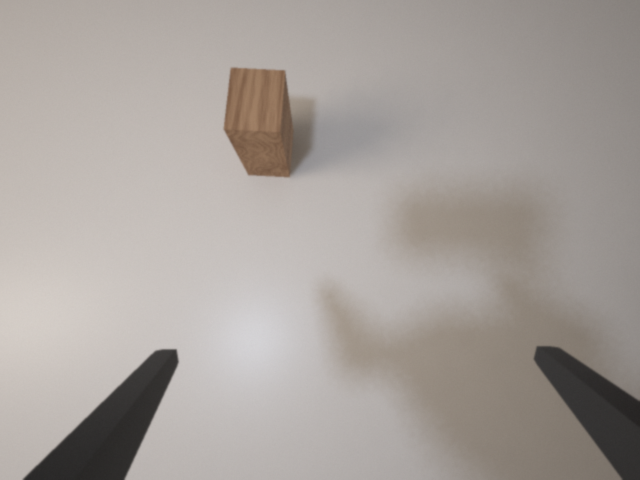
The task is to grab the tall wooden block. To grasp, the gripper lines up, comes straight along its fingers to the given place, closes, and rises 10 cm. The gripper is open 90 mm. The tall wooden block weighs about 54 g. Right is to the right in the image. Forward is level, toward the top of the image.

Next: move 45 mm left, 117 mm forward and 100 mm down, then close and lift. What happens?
It's held firmly, and lifts cleanly.

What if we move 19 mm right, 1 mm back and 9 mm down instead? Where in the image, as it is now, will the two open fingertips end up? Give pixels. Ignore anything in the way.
(259, 353) and (584, 350)

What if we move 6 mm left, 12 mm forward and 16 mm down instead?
(181, 304) and (477, 302)

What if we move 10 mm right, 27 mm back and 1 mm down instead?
(212, 473) and (585, 469)

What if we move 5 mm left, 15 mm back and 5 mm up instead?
(139, 427) and (533, 423)

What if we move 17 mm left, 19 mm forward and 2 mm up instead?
(113, 279) and (466, 277)

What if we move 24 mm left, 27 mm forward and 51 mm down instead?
(175, 267) and (392, 266)

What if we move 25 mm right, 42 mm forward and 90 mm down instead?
(298, 248) and (466, 247)
